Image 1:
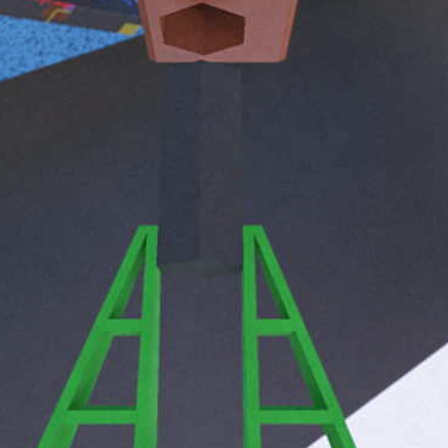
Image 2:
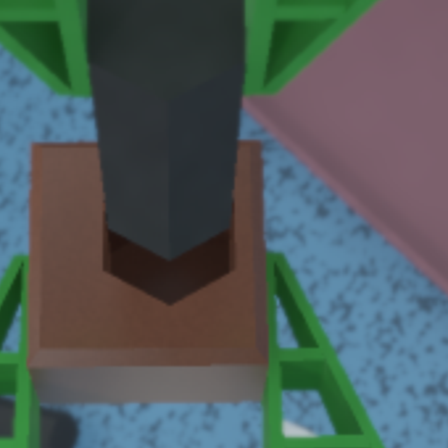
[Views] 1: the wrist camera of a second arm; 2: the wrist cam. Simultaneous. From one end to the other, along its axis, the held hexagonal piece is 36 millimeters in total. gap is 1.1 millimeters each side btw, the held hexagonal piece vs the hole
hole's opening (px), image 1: (203, 31)
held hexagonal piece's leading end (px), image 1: (202, 81)
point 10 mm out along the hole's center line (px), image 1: (202, 75)
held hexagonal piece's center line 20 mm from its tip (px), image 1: (201, 180)
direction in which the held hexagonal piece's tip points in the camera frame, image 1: [0.00, -0.93, 0.36]
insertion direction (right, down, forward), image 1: [0.00, -0.93, 0.36]
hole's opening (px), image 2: (169, 234)
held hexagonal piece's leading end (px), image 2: (168, 195)
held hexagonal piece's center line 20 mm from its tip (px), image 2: (167, 108)
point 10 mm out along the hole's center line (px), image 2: (168, 199)
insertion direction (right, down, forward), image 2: [-0.01, 0.24, 0.97]
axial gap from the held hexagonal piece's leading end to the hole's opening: 11.2 mm
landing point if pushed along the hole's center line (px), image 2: (169, 234)
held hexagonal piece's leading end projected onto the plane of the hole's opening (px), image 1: (203, 31)
